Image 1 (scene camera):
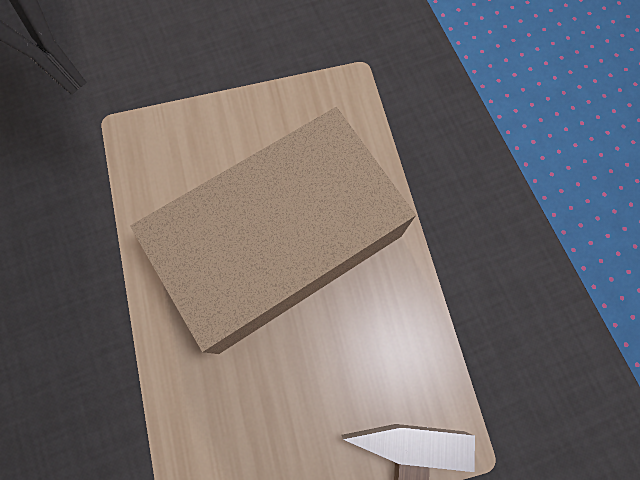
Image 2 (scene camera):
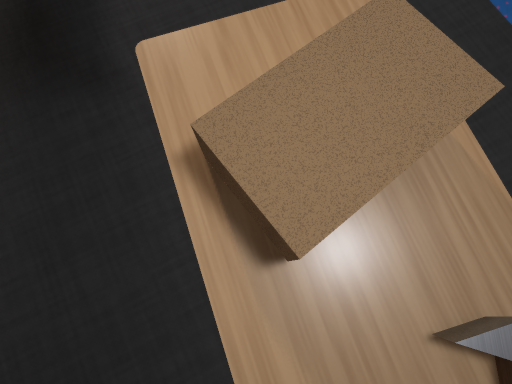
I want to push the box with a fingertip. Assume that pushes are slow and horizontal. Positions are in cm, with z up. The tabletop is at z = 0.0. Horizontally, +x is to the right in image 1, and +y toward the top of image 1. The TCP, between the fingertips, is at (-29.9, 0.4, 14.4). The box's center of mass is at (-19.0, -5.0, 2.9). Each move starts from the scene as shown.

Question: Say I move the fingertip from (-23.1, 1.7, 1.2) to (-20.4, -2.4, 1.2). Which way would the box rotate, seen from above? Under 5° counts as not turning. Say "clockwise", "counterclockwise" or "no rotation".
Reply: no rotation

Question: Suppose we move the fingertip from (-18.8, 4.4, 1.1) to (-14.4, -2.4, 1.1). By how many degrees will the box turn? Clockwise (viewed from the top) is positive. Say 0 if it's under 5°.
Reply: 28

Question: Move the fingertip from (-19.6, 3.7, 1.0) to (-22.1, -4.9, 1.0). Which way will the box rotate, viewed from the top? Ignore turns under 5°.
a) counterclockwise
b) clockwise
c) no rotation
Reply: a

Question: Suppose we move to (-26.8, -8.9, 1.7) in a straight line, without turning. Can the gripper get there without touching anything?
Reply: No

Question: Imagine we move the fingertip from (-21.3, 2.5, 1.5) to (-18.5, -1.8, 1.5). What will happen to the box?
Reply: It slides, and turns clockwise by about 10° (seen from above).

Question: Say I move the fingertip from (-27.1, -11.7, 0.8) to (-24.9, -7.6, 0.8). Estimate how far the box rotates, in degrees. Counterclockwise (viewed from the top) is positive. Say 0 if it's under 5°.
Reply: -12

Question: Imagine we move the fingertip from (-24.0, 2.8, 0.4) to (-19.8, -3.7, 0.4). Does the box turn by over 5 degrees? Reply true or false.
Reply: false
